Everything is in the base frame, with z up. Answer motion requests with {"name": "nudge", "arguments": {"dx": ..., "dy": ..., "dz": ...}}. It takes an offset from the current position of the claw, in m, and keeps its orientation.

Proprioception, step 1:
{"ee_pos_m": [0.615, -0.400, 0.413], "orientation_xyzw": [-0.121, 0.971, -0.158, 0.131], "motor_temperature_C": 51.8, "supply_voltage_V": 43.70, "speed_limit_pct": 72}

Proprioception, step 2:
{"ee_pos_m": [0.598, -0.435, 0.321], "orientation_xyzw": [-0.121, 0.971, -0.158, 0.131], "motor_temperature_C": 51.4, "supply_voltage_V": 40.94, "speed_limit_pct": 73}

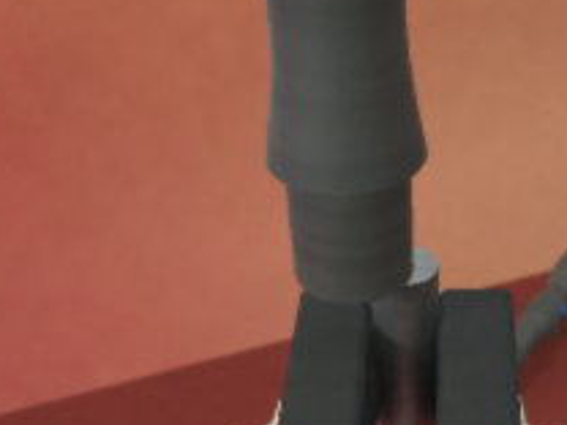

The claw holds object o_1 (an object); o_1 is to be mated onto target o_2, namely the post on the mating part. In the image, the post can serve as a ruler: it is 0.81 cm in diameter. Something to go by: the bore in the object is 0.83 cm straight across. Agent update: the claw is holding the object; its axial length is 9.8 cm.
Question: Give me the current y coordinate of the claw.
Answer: -0.435 m
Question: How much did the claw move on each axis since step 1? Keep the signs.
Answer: [-0.017, -0.035, -0.092]
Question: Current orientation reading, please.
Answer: [-0.121, 0.971, -0.158, 0.131]
